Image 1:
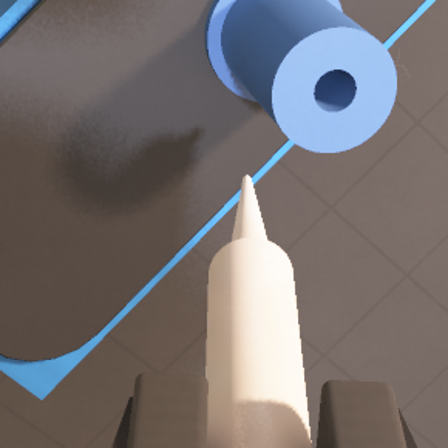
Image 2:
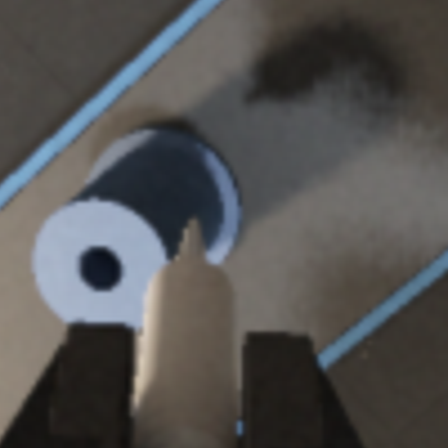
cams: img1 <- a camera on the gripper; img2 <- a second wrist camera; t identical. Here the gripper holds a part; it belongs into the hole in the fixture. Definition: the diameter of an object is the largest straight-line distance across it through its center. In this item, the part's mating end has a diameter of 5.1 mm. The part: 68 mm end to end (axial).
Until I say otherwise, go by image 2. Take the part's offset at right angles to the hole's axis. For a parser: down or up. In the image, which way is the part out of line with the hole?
up
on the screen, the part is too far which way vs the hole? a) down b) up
b
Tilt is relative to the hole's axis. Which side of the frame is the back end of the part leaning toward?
Right
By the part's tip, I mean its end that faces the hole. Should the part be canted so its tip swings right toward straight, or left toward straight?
Right
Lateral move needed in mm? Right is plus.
-13.0 mm
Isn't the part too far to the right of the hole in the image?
Yes
